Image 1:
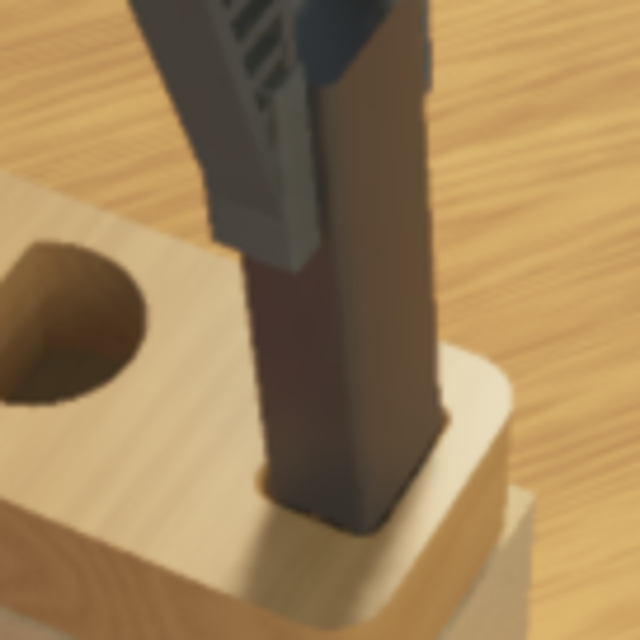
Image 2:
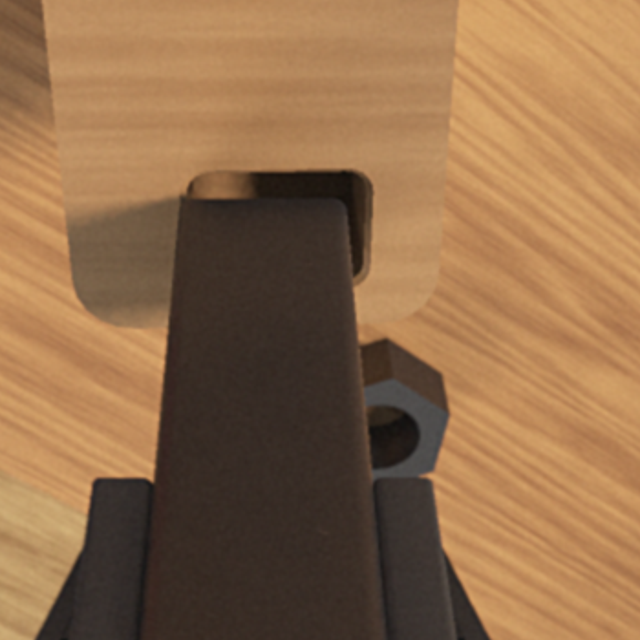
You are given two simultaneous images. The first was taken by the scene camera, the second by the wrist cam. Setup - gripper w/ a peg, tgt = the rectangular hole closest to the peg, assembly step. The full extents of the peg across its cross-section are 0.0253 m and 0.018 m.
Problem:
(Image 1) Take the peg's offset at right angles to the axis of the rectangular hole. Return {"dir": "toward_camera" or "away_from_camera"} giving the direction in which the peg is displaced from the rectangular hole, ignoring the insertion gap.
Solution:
{"dir": "toward_camera"}

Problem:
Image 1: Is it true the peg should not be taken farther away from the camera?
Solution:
No

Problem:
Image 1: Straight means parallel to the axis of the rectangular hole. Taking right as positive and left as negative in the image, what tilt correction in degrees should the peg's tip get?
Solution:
-2°

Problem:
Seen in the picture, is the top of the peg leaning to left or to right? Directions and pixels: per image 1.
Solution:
left
